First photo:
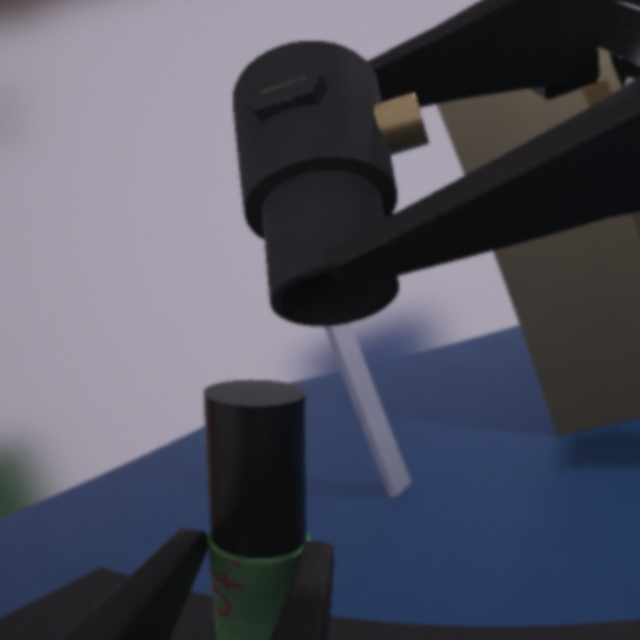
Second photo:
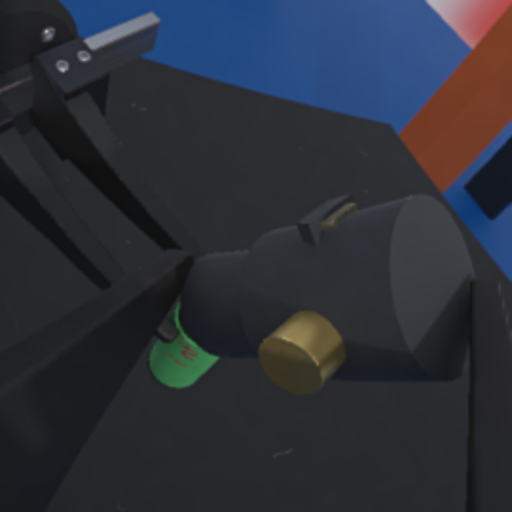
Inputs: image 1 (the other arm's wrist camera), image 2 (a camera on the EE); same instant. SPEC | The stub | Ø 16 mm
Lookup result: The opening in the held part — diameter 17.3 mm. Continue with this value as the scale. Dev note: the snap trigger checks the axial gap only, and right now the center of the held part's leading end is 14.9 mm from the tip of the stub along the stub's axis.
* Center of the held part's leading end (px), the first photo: (335, 299)
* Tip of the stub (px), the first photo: (254, 391)
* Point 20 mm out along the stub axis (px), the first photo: (254, 264)
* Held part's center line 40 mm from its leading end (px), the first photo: (308, 114)
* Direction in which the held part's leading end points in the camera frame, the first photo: [0.17, 0.79, -0.59]
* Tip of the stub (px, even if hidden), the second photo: (233, 286)
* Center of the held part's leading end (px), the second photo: (219, 305)
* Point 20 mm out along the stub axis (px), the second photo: (260, 251)
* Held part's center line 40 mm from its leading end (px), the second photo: (412, 291)
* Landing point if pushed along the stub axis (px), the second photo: (203, 326)
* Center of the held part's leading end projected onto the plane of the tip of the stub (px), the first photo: (334, 393)

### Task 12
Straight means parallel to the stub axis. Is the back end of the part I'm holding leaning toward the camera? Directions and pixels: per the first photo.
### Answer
No.

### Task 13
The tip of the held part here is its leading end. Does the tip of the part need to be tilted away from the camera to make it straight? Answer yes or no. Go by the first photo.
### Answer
yes

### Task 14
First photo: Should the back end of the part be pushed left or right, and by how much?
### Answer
Right, 7°

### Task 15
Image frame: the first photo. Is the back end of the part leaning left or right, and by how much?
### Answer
Left, 7°

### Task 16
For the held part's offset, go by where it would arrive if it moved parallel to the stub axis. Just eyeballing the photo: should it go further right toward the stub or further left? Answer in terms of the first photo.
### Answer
It should go further left.

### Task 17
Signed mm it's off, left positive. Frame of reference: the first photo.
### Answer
-12.5 mm

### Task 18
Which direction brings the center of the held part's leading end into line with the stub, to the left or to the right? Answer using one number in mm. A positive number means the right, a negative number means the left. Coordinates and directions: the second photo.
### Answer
4.4

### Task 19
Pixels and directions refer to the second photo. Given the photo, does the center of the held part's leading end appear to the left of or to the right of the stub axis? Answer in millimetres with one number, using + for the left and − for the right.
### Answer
4.4
